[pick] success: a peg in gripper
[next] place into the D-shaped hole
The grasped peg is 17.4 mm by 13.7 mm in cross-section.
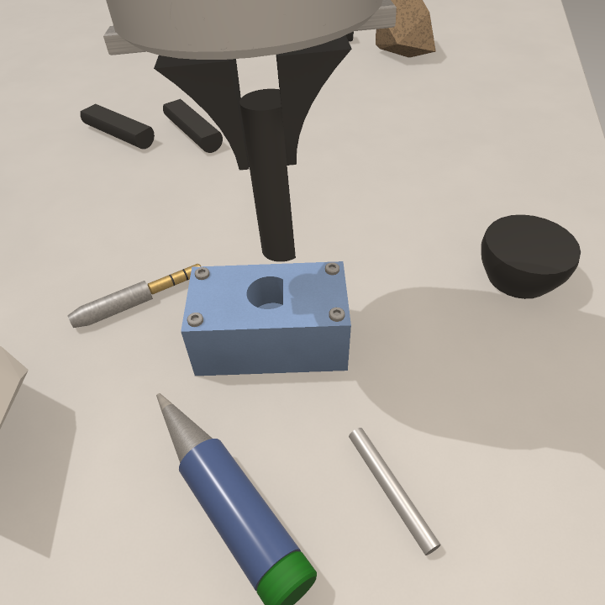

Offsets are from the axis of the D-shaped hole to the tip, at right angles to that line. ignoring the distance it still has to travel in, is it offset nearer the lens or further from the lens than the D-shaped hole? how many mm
further from the lens, 5 mm
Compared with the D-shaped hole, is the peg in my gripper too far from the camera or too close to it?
It's too far from the camera.
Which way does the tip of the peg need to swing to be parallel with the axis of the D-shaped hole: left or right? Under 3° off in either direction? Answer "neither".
neither
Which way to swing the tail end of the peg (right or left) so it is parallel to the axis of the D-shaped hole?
Right
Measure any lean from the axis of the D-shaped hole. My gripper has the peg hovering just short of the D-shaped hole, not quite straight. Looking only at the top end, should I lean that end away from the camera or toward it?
Toward the camera.
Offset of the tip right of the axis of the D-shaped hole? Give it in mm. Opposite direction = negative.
7
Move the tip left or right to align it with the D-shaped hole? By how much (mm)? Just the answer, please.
Left, 7 mm
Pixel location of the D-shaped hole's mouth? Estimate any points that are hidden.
(269, 292)
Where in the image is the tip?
(282, 248)
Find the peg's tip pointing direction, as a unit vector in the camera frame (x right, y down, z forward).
[0.07, 0.72, 0.69]
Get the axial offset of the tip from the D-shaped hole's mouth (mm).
21 mm
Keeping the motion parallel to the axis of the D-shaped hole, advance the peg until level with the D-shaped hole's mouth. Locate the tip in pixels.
(285, 283)
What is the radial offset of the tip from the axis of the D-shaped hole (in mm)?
9 mm
